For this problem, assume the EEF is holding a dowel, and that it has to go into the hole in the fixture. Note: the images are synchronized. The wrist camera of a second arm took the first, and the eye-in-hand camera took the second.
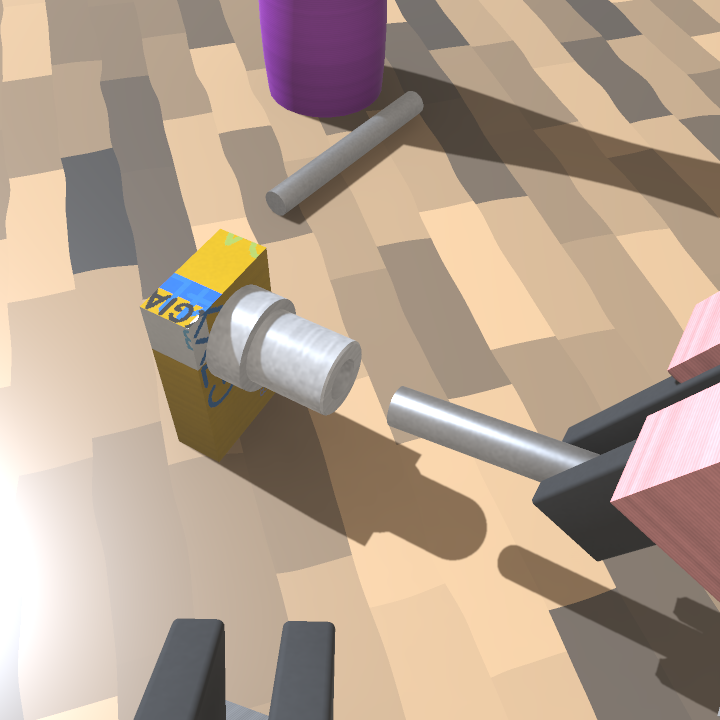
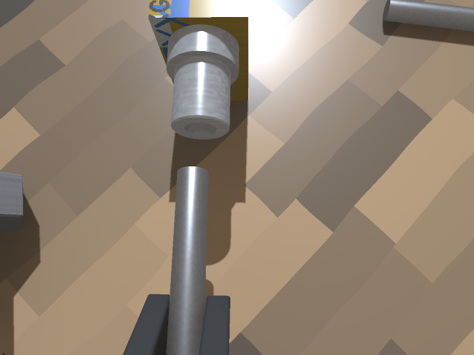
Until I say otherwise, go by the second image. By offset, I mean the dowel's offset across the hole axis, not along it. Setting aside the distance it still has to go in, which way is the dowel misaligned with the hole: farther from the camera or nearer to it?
Nearer
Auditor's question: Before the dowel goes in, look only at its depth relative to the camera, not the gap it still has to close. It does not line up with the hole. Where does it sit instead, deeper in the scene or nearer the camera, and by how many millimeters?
Nearer the camera, 0.9 mm
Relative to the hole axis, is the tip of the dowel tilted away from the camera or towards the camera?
Away
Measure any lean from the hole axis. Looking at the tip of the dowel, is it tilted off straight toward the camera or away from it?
Away
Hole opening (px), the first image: [342, 379]
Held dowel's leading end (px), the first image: [396, 406]
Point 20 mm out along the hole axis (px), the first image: [446, 426]
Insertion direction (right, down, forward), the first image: [-0.87, -0.38, 0.31]
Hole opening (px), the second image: [200, 129]
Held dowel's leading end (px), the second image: [193, 172]
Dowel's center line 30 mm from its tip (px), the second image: [186, 311]
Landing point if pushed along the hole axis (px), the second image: [195, 127]
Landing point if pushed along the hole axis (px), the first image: [339, 380]
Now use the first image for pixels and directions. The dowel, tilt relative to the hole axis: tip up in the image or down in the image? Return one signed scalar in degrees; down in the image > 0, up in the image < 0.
4
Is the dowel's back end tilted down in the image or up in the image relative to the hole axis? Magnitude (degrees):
Up, 4°
